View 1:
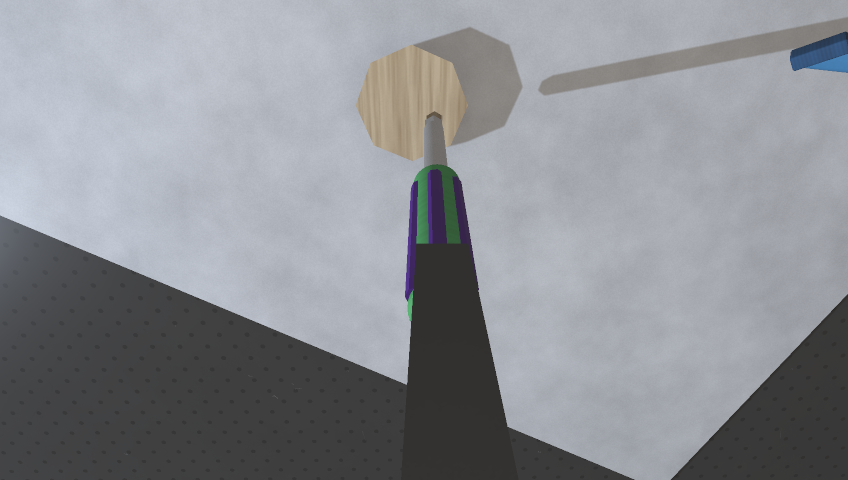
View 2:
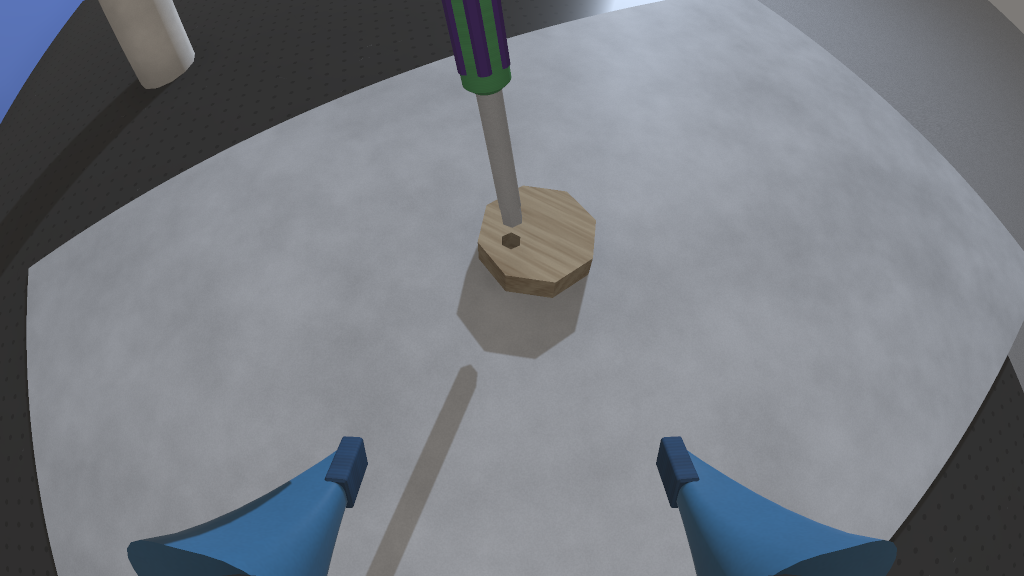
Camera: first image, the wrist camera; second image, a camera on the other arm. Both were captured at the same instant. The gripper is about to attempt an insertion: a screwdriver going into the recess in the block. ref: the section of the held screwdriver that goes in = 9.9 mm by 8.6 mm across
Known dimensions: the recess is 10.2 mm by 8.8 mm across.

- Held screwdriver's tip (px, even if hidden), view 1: (433, 124)
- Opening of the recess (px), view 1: (434, 120)
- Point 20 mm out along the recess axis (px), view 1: (435, 125)
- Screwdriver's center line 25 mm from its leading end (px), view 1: (434, 140)
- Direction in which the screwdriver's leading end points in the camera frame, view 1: [0.00, -0.52, 0.85]
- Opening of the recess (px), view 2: (511, 240)
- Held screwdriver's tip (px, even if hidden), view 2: (512, 220)
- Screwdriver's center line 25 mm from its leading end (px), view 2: (505, 181)
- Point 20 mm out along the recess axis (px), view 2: (511, 215)
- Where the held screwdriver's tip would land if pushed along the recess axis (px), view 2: (512, 239)
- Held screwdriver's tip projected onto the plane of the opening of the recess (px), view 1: (432, 120)
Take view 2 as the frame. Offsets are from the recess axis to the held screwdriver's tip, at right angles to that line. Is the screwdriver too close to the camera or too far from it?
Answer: Too far
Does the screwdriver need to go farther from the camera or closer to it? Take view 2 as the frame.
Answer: Closer to the camera, by 0.9 mm.
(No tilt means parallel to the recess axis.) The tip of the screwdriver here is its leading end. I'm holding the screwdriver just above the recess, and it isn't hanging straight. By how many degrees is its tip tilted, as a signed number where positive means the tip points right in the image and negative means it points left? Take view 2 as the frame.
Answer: 8°
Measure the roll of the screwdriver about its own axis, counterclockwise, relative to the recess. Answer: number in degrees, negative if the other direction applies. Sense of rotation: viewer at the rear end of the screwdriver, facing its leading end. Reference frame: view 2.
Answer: 0
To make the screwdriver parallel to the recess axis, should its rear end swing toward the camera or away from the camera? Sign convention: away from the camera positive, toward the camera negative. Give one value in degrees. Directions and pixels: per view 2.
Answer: -5
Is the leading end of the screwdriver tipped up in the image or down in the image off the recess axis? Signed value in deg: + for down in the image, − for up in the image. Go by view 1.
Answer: -10
